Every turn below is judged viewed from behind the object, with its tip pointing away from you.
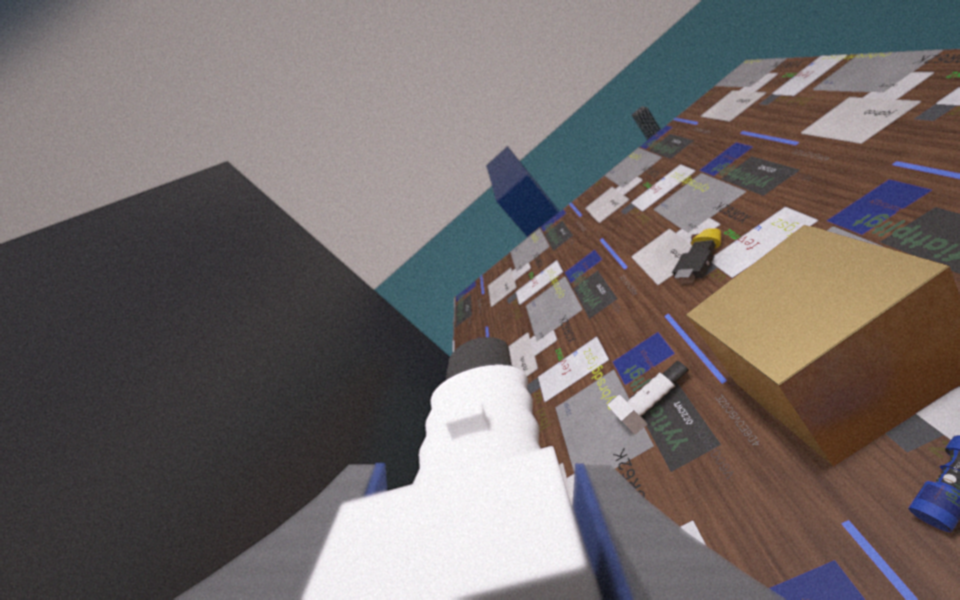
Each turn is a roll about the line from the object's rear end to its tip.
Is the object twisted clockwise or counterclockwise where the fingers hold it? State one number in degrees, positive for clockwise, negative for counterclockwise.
-17.9
